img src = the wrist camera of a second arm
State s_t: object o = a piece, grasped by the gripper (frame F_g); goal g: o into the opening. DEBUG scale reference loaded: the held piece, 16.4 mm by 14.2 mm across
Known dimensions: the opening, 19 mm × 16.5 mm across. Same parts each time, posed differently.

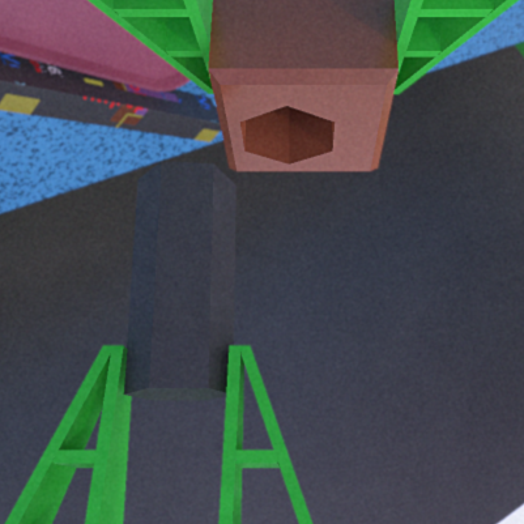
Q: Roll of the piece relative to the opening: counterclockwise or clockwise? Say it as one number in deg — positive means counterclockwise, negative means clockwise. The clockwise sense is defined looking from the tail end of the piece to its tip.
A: 20

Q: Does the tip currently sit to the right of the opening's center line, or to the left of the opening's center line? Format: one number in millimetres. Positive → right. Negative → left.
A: -17.2

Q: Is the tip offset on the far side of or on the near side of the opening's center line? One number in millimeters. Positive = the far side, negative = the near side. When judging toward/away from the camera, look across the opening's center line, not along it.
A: -1.0

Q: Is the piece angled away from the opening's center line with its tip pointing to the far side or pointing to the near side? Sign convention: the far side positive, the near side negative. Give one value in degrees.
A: -2

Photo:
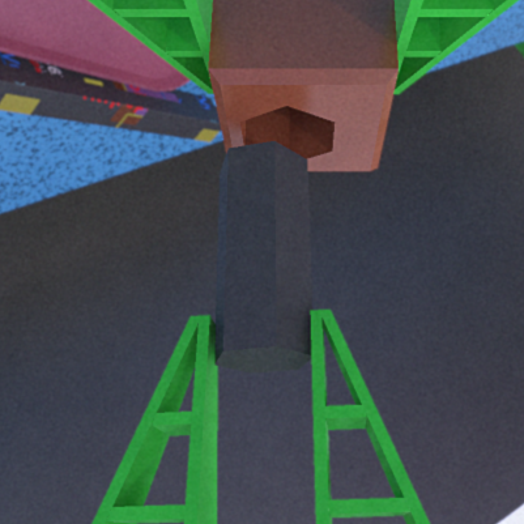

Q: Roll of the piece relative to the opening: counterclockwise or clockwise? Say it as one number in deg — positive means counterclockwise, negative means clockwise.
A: -17

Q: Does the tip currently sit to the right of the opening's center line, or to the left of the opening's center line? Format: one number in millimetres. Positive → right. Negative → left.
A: -4.4

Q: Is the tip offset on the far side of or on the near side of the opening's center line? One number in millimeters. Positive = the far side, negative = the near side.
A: 1.6

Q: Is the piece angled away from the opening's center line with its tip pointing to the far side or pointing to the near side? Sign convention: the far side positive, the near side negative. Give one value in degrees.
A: 2

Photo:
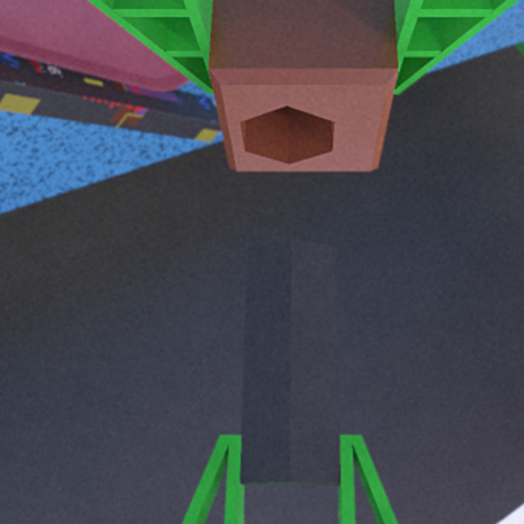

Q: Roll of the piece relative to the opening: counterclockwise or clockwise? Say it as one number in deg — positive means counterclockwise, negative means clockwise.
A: 0

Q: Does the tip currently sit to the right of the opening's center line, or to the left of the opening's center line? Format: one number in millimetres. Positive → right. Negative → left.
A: 0.9

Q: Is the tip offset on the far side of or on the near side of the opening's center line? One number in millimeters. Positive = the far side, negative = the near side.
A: -0.5

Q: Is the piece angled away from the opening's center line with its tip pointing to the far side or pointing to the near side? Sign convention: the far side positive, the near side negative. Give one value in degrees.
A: 0

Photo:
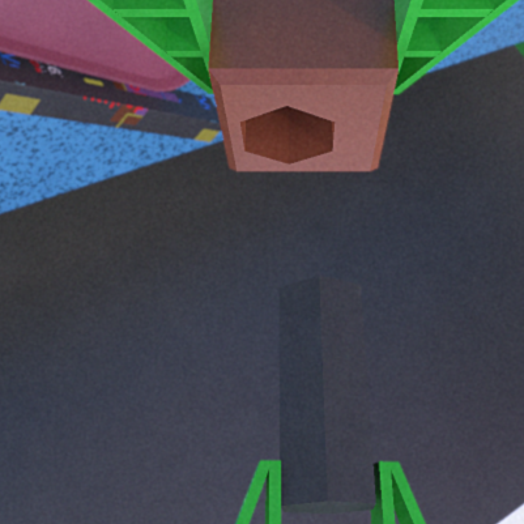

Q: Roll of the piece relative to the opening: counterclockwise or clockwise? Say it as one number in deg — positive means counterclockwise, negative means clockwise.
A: 2

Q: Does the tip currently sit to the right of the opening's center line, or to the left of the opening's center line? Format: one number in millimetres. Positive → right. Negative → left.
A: 5.8

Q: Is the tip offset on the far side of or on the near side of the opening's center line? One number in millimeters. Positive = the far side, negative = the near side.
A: 9.4

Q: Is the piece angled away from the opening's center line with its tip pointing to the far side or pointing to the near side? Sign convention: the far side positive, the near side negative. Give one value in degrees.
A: 6

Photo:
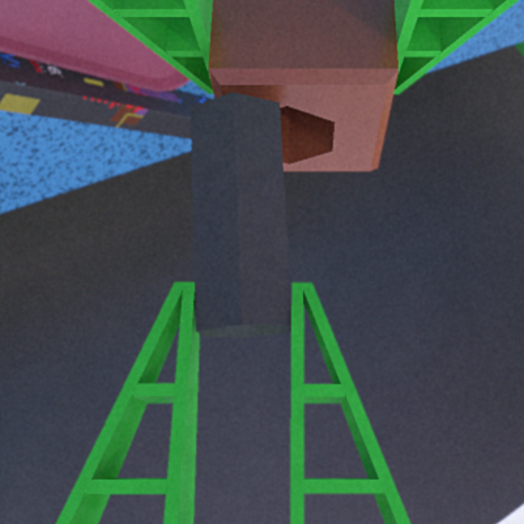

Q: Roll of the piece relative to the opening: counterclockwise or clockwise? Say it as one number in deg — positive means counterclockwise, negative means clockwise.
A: -1

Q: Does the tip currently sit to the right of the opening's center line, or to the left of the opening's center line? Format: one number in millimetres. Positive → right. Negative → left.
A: -8.9

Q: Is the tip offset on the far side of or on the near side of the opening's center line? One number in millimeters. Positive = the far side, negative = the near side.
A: -8.9

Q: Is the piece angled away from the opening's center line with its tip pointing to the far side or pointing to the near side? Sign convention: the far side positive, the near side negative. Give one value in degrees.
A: -9

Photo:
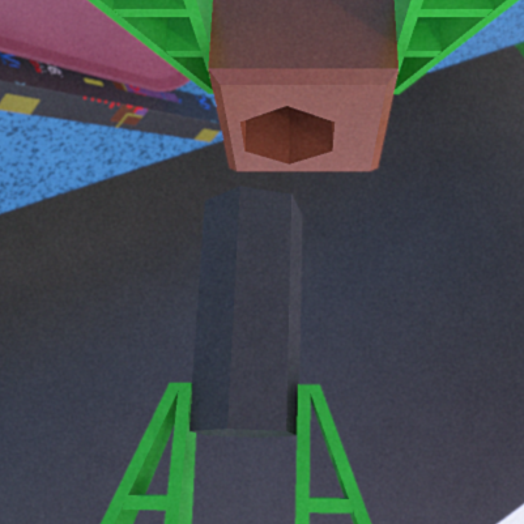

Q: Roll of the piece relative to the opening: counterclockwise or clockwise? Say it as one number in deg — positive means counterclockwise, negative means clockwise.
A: 12

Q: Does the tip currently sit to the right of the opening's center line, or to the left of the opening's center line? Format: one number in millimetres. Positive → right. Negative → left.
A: -5.5

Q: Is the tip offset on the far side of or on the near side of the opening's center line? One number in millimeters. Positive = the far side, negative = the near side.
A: -4.9

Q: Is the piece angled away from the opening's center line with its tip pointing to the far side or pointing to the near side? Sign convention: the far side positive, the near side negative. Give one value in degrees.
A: -2

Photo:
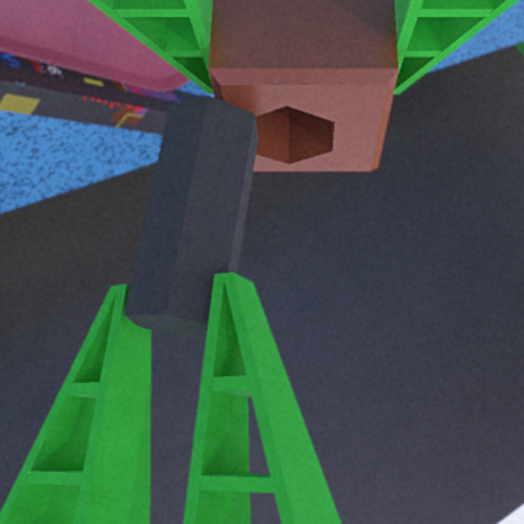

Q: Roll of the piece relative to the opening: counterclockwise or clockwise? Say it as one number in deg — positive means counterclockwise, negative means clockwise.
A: 0

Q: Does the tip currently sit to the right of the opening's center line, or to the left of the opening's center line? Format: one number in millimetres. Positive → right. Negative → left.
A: -12.8

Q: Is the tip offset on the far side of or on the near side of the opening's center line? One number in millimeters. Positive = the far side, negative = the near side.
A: -5.5

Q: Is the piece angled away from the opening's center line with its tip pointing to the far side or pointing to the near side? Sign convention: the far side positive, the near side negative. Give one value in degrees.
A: -4

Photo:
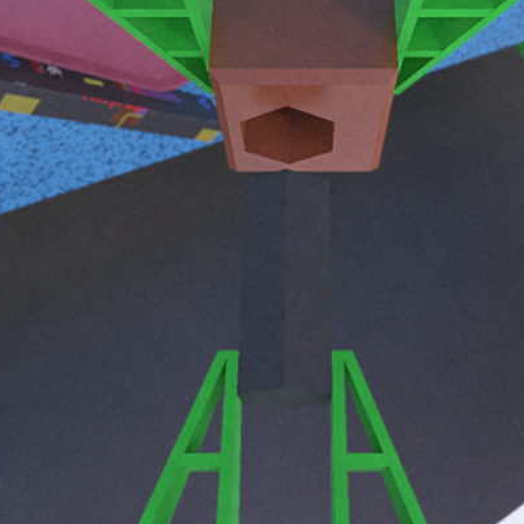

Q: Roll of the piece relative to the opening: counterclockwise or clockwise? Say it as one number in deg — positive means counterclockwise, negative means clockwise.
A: 0

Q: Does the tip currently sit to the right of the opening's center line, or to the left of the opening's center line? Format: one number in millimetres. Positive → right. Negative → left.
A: 0.0

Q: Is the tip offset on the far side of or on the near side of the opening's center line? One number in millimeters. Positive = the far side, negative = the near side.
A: 0.0

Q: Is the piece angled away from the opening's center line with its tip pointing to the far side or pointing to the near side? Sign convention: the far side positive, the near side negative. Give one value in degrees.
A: 0
